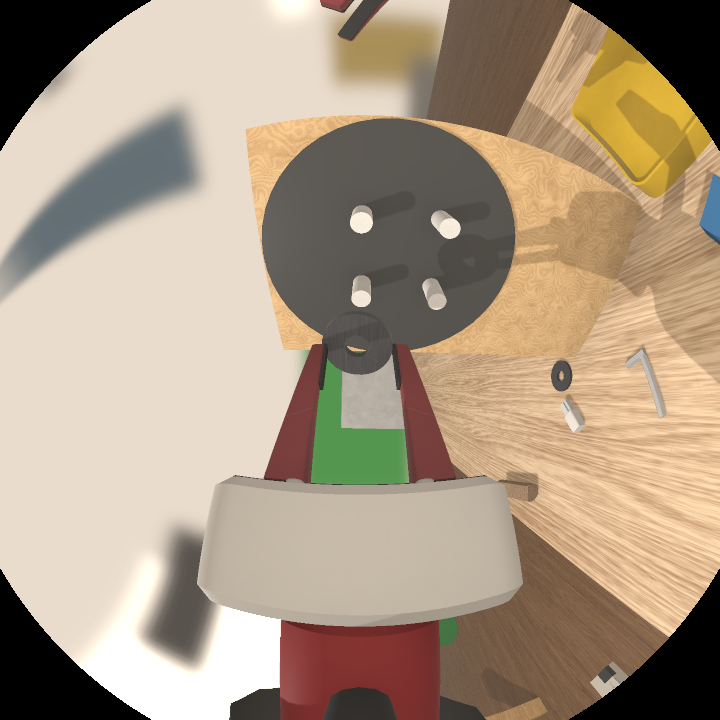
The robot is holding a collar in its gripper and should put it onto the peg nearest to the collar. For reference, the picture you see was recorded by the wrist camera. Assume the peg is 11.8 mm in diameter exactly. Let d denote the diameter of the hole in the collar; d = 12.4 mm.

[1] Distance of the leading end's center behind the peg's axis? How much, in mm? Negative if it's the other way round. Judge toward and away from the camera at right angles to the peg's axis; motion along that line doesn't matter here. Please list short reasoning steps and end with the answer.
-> Leading end at [357, 342], peg at [361, 299]
Gap along the axis ≈ 36.0 mm
Pushed straight on, it lands at [359, 304]
Its miss has a component of 5.6 px away from the viewer
Scale that way ≈ 1.39 px/mm
Offset = 5.6 / 1.39 = 4.0 mm
Final answer: +4.0
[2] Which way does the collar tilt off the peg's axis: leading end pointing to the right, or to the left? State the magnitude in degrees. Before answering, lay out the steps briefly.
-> Leading end at [357, 342]
10 mm back along its center line: [355, 353]
If it were straight, that would be at [357, 355]
The difference has a component of 1.8 px to the left
At about 2.1 px/mm, that's 1.8 / 2.1 = 0.9 mm
Its rear end leans asin(0.9 / 10) = 5° that way, so its leading end points to the right
Final answer: 5 degrees right
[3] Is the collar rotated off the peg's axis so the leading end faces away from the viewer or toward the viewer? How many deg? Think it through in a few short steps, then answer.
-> If it were straight, the collar would be seen about 40° from end-on
It's seen about 31° from end-on
Its rear end leans 40 - 31 = 9° toward the viewer, so its leading end points away from the viewer
Final answer: 9 degrees away
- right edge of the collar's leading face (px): [392, 345]
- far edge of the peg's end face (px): [360, 307]
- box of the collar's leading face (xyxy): [324, 310, 392, 370]
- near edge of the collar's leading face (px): [359, 310]
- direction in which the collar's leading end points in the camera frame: [0.11, -0.57, 0.82]
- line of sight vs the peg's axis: 31 degrees
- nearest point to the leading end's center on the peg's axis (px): [359, 336]
